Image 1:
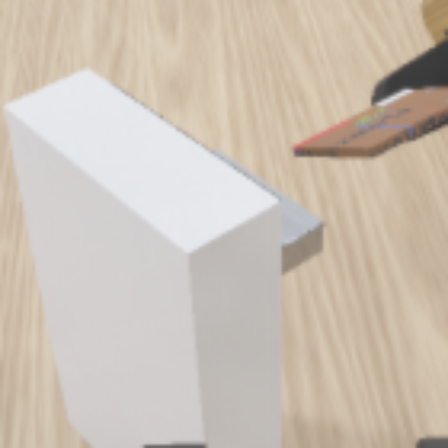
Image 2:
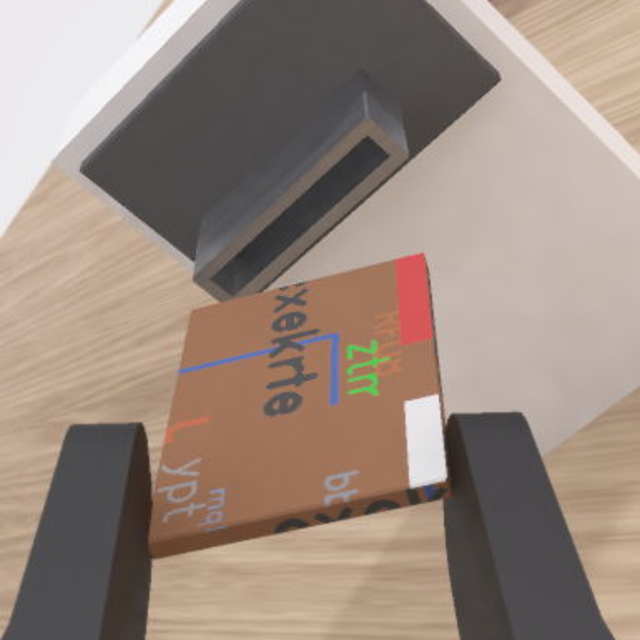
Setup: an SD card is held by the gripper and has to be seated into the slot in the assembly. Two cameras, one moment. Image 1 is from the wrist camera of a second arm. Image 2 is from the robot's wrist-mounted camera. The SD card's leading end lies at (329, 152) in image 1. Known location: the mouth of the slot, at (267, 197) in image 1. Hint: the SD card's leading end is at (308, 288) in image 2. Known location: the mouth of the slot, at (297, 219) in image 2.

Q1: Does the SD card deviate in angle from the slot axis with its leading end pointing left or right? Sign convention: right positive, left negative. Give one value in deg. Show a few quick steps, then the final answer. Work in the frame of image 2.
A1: Leading end at (308, 288)
30 mm back along its center line: (296, 502)
If it were straight, that would be at (310, 498)
The difference has a component of 13.8 px left
At about 13.0 px/mm, that's 13.8 / 13.0 = 1.1 mm
Its tail end leans asin(1.1 / 30) = 2° that way, so its leading end points right
So: 2
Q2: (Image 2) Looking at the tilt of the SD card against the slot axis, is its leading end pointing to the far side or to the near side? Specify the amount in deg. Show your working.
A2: If it were straight, the SD card would be seen about 32° from end-on
It's seen about 33° from end-on
Its tail end leans 33 - 32 = 1° to the far side, so its leading end points to the near side
So: 1 degree to the near side
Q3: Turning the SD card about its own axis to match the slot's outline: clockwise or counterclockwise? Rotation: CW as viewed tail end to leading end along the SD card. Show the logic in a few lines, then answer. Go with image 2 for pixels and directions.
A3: Across its leading end, its midline runs from (195, 316) to (426, 260)
Matched to the slot, that would run from (227, 357) to (396, 214)
So it's rolled about 28° clockwise
So: Counterclockwise
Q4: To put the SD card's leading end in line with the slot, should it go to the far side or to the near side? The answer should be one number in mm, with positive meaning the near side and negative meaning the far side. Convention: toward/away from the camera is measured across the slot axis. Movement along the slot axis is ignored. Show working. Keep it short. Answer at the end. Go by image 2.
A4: Image 2: leading end at (308, 288), slot at (297, 219)
Image 1: leading end at (329, 152), slot at (267, 197)
Let g be the gap along the axis, d the offset away from image 2's camera, and s the offset to the right in image 2
s ≈ 1.2 mm
In image 2 it looks 6.9 mm out along the axis: 0.49 g + 0.87 d - 0.01 s = 6.9
In image 1 it looks 14.2 mm out along the axis: 0.86 g - 0.52 s = 14.2
Solving: g = 17.2 mm, d = -1.8 mm
So: -1.8
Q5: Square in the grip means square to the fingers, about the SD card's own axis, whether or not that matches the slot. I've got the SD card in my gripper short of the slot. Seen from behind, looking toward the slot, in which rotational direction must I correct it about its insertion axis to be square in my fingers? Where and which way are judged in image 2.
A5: Clockwise
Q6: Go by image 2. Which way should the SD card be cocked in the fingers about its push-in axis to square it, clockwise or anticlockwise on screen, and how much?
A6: clockwise, 17°
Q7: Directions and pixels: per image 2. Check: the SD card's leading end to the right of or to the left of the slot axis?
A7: Right
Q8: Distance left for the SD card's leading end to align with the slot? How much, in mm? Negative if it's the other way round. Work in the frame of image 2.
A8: 1.2
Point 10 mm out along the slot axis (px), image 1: (308, 174)
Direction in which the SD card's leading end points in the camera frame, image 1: [-0.75, 0.45, -0.49]
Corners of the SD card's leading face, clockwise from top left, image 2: (191, 308), (423, 251), (429, 268), (198, 325)
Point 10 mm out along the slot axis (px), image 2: (297, 265)
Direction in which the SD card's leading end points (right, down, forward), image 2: [0.03, -0.50, 0.86]
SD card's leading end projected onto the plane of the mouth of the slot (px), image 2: (307, 206)
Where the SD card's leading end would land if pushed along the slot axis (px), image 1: (259, 191)
